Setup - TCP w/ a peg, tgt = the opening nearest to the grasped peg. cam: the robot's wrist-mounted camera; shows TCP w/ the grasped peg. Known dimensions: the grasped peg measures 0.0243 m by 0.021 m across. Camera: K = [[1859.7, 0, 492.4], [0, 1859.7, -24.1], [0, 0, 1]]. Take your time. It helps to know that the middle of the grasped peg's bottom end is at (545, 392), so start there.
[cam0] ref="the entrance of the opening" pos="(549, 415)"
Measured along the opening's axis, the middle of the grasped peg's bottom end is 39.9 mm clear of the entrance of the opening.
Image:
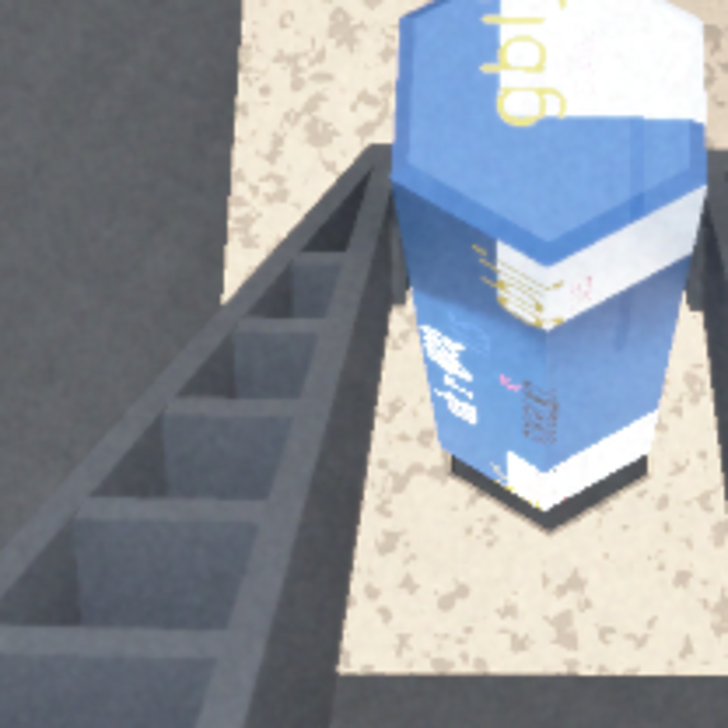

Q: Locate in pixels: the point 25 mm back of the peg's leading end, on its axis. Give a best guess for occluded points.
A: (546, 315)

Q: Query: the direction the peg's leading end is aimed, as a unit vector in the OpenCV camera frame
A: [0.02, 0.47, 0.88]

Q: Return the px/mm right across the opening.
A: 8.1

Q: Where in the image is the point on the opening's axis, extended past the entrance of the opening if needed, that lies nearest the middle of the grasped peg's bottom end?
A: (551, 336)

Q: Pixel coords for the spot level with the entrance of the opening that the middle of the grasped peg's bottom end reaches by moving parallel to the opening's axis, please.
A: (544, 462)

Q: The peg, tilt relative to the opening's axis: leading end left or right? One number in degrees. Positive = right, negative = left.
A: 0

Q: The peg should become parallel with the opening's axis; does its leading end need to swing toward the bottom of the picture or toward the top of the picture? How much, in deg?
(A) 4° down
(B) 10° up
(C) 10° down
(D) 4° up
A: D

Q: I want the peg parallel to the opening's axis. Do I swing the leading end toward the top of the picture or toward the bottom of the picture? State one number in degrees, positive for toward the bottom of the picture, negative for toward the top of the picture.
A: -4

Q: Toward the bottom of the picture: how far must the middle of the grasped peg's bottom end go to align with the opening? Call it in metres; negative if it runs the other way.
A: -0.0058

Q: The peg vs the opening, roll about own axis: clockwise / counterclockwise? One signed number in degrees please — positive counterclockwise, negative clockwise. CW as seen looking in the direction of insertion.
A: -1
